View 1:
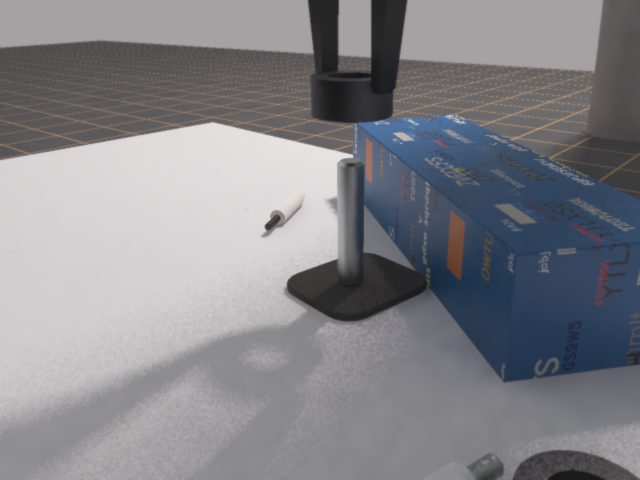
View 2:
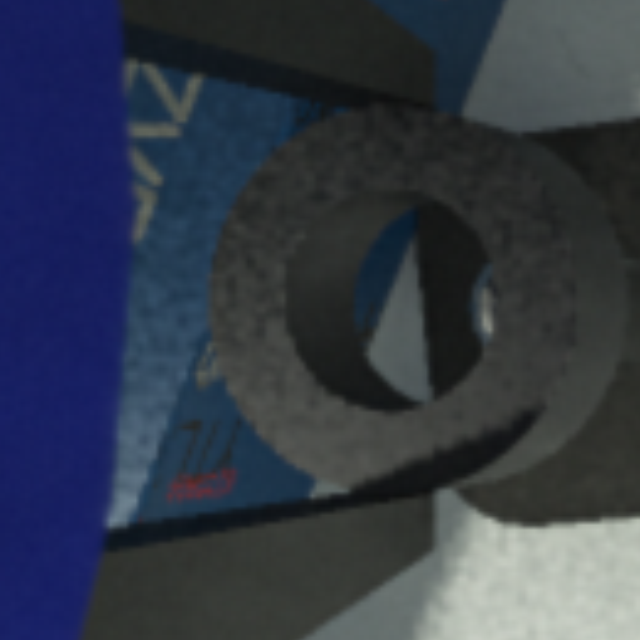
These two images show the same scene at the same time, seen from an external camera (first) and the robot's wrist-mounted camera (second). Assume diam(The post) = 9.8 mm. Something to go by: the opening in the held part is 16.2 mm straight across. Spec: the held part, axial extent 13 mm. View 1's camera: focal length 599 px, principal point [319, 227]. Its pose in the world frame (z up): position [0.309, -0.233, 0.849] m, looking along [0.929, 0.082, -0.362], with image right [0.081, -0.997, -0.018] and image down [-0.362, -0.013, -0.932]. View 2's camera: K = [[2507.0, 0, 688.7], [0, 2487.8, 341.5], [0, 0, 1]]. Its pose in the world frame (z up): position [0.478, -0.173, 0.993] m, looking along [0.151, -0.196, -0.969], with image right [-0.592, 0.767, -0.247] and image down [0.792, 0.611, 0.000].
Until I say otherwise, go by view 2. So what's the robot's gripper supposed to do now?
It's lined up and straight, so slide it straight on.
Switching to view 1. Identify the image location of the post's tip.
[350, 160]
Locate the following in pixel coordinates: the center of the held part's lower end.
[351, 114]
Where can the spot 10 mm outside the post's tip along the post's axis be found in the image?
[350, 132]
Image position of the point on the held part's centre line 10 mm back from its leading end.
[351, 85]
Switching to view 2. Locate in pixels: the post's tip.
[522, 306]
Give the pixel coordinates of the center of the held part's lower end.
[452, 303]
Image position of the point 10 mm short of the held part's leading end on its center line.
[405, 300]
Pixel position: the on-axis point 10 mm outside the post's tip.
[482, 304]
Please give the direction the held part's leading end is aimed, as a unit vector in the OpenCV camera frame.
[0.25, 0.00, 0.97]
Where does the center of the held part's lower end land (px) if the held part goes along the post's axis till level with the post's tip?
[518, 306]
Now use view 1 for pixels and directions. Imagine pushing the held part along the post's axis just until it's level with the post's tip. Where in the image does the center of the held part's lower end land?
[351, 160]
